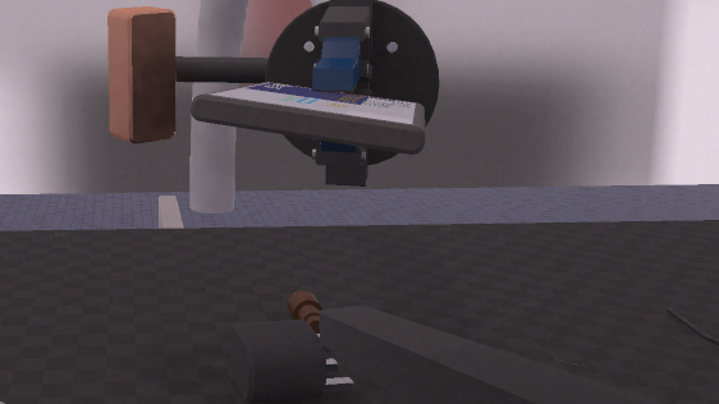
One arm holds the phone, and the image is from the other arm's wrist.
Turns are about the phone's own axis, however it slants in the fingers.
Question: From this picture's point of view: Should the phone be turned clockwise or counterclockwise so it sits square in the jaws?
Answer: counterclockwise
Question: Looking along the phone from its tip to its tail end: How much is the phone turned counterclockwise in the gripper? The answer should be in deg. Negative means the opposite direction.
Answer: -7
